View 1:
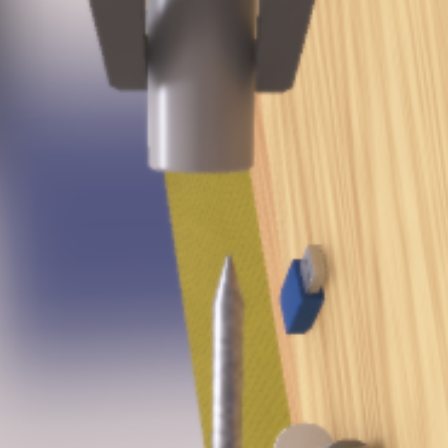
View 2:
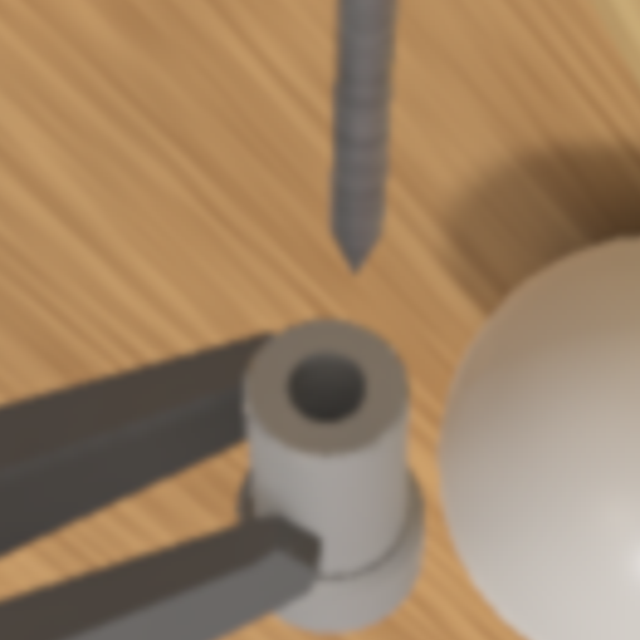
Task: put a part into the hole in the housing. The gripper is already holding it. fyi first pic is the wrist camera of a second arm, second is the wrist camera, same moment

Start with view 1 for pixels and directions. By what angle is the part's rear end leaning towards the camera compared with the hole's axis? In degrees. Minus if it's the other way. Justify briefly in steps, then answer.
Tip at (229, 255)
20 mm back along its center line: (227, 416)
If it were straight, that would be at (227, 417)
The difference has a component of 1.2 px further from the camera
At about 2.11 px/mm, that's 1.2 / 2.11 = 0.6 mm
Its rear end leans asin(0.6 / 20) = 2° that way, so its tip points nearer to the camera
Final answer: -2
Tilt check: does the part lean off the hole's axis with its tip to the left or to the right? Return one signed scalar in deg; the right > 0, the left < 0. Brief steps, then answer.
Tip at (229, 255)
20 mm back along its center line: (227, 416)
If it were straight, that would be at (227, 417)
The difference has a component of 0.3 px to the left
At about 7.98 px/mm, that's 0.3 / 7.98 = 0.0 mm
Its rear end leans asin(0.0 / 20) = 0° that way
Final answer: 0
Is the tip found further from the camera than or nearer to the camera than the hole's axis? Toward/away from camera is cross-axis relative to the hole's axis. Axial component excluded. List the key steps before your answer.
View 1: tip at (229, 255), hole at (201, 168)
View 2: tip at (354, 271), hole at (326, 387)
Let g be the gap along the axis, d the offset away from view 1's camera, and s the offset to the right in view 1
s ≈ 3.4 mm
In view 1 it looks 10.0 mm out along the axis: 1.0 g - 0.08 d = 10.0
In view 2 it looks 2.2 mm across the axis (right is positive): 1.0 d + 0.06 s = 2.2
Solving: g = 10.2 mm, d = 2.0 mm
Final answer: Further
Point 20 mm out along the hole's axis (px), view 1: (200, 340)
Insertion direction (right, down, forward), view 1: [0.01, -0.93, -0.36]
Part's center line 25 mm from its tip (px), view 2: (364, 46)
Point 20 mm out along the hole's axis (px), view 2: (322, 232)
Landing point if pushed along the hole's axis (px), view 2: (355, 347)
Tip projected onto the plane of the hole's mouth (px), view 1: (230, 167)
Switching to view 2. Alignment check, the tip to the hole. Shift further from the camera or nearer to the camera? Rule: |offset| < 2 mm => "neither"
Nearer
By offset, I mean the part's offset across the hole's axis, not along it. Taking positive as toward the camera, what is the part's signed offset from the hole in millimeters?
-3.3 mm
